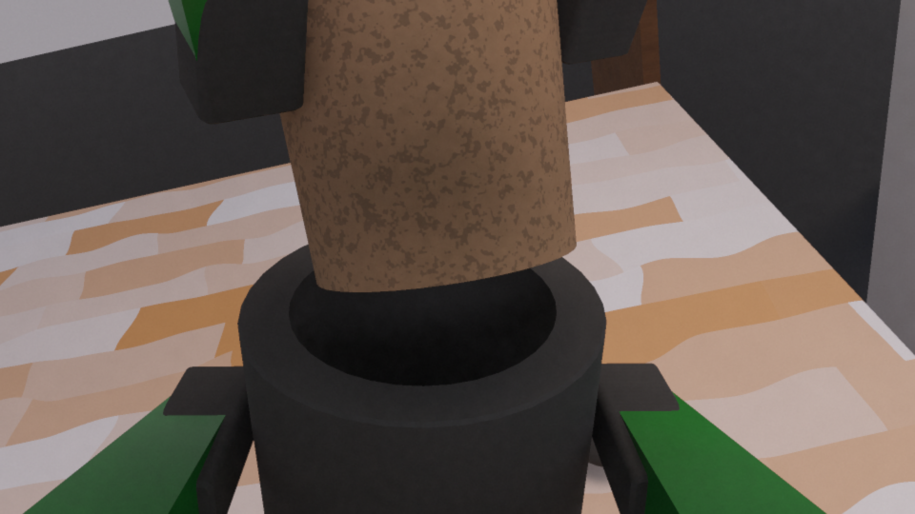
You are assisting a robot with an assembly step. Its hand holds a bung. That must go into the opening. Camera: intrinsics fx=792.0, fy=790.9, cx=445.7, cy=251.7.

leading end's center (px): (446, 261)
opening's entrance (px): (423, 301)
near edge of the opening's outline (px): (421, 386)
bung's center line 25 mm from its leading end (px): (412, 35)
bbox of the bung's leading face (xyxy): [317, 236, 576, 292]
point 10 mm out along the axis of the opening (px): (423, 227)
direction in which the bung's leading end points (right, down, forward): [0.15, 0.98, 0.14]
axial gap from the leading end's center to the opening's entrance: 7.1 mm
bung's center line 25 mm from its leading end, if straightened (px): (449, 38)
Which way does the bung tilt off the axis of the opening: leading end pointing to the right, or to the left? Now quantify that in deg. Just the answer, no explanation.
right, 9 degrees
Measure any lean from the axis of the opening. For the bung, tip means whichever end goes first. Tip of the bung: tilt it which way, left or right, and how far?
9° to the left
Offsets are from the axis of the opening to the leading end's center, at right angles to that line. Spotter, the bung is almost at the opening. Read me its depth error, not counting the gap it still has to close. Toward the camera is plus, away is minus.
+2.6 mm
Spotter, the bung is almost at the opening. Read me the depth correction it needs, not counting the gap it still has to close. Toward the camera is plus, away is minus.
-2.6 mm
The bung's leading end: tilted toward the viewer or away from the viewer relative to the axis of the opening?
toward
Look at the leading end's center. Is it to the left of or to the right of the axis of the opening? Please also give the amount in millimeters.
right, 2.7 mm
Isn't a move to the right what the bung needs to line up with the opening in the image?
No
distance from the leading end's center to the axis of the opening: 3.7 mm
